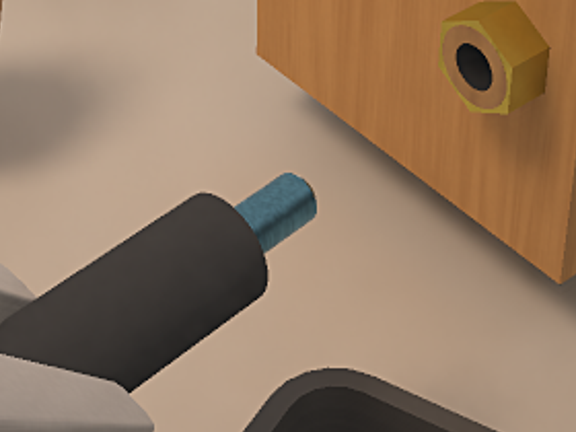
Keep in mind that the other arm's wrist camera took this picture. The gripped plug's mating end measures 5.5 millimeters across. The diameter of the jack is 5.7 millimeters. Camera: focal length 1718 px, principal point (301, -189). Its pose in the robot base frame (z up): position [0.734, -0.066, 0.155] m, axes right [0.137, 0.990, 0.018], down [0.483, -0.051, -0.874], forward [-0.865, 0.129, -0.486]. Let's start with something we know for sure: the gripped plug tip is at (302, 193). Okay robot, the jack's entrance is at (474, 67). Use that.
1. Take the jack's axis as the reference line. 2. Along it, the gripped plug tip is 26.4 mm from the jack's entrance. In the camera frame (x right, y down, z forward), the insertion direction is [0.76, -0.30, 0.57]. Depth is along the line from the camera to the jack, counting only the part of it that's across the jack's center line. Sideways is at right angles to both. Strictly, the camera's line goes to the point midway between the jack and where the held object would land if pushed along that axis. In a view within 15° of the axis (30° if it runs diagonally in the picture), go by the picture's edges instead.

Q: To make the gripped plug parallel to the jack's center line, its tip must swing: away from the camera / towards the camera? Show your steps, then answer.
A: If it were straight, the gripped plug would be seen about 61° from end-on
It's seen about 56° from end-on
Its tail end leans 61 - 56 = 5° towards the camera, so its tip points away from the camera
Answer: towards
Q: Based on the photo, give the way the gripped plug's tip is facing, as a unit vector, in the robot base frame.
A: [-0.63, 0.78, -0.01]
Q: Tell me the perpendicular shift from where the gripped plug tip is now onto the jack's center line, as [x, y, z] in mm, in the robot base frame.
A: [-1.6, -1.0, 2.2]
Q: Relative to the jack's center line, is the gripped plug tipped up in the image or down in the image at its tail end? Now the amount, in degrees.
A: down, 5°
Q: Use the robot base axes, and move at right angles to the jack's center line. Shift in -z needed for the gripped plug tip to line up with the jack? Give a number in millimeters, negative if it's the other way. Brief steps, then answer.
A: Move down in the image ≈ -2.8 mm, along [0.64, 0.40, -0.65]
Move away from the camera ≈ -0.4 mm, along [-0.55, -0.35, -0.76]
z: -2.8 × -0.65 + -0.4 × -0.76 = 2.1 mm
Answer: -2.1
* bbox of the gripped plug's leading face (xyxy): [289, 176, 316, 210]
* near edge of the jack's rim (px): (487, 59)
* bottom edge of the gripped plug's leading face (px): (312, 209)
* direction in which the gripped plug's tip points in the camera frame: [0.69, -0.33, 0.65]
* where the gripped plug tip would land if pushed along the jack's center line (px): (484, 91)
